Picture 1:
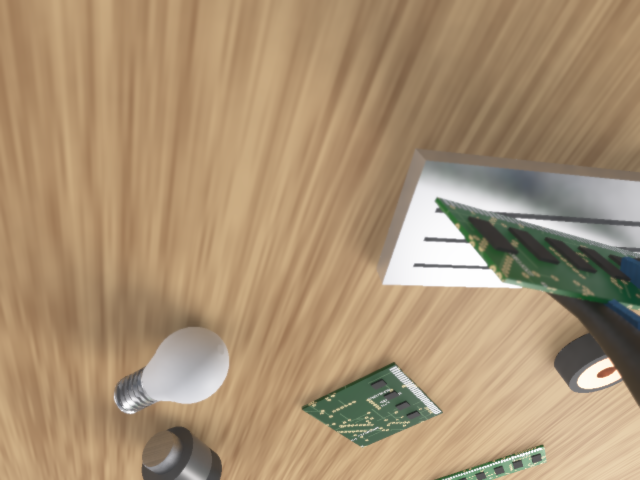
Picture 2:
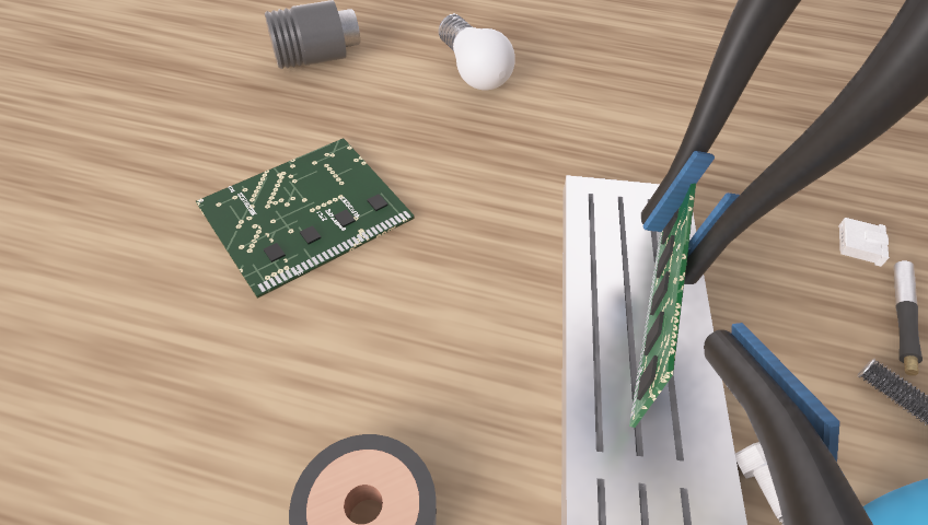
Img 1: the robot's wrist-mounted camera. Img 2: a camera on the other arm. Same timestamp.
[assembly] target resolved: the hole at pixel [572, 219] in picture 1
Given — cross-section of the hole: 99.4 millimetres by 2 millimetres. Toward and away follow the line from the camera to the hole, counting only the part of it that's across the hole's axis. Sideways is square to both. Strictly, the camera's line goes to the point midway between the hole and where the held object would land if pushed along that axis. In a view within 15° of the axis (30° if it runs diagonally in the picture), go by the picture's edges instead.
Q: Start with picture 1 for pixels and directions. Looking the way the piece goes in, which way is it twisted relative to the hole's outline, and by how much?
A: Clockwise, 12°
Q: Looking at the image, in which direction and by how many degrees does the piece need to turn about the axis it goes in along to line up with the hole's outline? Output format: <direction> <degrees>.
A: counterclockwise 12
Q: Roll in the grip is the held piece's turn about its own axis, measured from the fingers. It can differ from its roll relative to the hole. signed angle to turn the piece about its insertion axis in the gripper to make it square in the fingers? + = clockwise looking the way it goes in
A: -29°
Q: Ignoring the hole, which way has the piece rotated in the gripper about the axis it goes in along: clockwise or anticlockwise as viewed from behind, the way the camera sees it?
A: clockwise
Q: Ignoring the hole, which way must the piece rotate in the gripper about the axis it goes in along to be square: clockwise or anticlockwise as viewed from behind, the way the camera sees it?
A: anticlockwise
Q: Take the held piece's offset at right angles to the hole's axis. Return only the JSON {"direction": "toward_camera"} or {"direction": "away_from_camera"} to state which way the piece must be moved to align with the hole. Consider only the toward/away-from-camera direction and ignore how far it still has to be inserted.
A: {"direction": "away_from_camera"}
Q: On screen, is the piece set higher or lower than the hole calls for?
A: lower
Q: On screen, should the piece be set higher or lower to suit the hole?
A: higher
